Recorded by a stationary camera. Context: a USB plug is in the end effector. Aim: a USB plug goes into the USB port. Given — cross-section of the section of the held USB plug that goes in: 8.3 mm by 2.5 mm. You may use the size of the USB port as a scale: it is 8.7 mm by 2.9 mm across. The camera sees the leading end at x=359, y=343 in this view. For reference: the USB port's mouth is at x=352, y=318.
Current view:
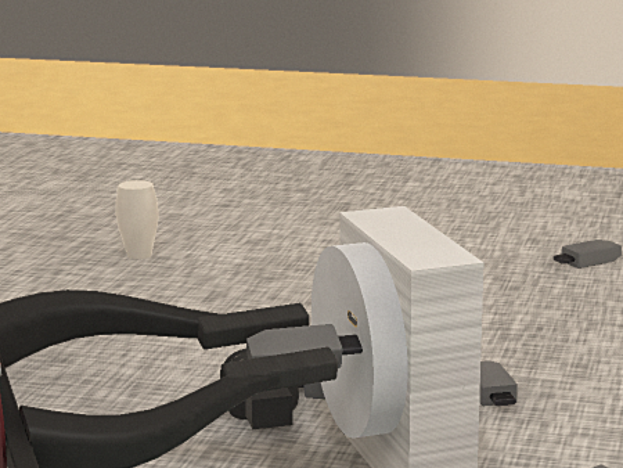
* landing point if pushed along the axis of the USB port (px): x=361, y=343
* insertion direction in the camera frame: [0.94, -0.12, 0.31]
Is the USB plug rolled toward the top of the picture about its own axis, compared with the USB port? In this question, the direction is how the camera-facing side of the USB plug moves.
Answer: no
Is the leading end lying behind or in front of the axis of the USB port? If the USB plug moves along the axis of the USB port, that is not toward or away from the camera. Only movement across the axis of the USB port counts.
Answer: in front
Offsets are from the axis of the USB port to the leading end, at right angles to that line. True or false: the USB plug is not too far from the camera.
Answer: True
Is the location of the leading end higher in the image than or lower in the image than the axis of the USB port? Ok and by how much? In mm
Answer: 8.0 mm lower
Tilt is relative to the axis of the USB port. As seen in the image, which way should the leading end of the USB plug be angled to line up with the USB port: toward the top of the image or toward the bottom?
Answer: top
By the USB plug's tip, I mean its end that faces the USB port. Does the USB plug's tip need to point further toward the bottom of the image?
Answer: No
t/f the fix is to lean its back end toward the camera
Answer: true
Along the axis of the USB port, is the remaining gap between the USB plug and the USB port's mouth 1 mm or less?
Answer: yes
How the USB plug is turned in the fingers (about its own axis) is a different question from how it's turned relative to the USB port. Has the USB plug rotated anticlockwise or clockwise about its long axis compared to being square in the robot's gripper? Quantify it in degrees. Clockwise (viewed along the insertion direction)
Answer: 0.2° anticlockwise
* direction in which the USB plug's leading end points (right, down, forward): [0.97, -0.09, 0.22]
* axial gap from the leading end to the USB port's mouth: 0.5 mm
